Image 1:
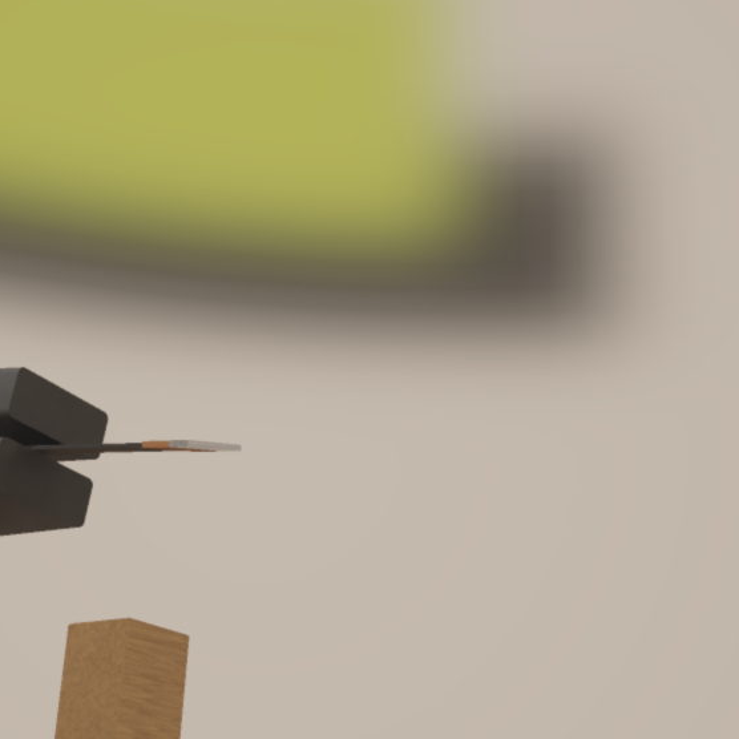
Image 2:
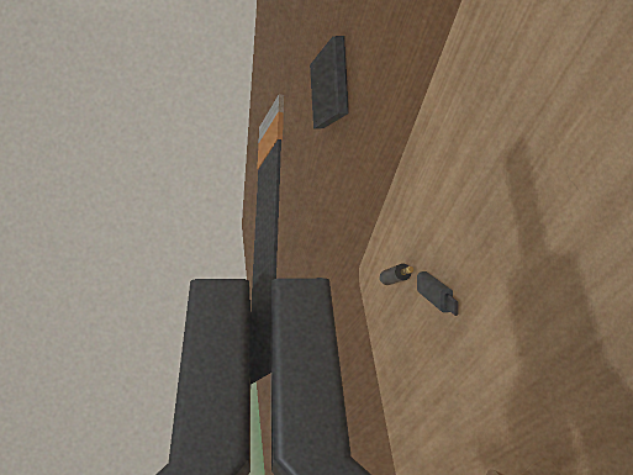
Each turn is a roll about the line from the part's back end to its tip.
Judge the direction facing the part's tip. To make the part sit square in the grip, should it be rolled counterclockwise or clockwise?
Clockwise
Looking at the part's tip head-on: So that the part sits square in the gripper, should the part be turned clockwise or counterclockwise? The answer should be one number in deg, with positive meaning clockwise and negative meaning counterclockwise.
17
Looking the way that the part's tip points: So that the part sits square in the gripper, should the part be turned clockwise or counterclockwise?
Counterclockwise
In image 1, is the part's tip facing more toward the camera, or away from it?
Toward
